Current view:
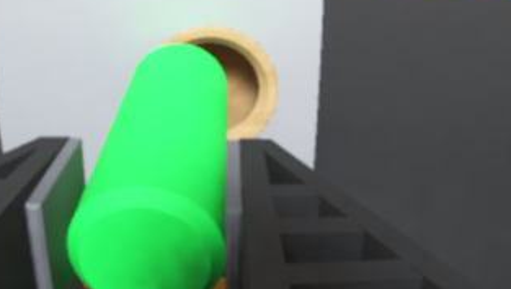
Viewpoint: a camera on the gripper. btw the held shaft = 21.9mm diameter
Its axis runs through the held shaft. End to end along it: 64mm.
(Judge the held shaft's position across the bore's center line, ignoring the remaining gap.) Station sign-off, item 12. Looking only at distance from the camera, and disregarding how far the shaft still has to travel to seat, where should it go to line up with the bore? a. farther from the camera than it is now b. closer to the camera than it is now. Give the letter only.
a

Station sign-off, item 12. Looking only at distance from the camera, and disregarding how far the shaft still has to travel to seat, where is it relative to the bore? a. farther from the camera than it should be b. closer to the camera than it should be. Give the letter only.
b

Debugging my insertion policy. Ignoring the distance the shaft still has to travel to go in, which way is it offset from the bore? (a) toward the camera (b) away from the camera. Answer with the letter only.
a

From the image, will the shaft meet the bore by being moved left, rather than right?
No

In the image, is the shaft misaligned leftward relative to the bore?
Yes
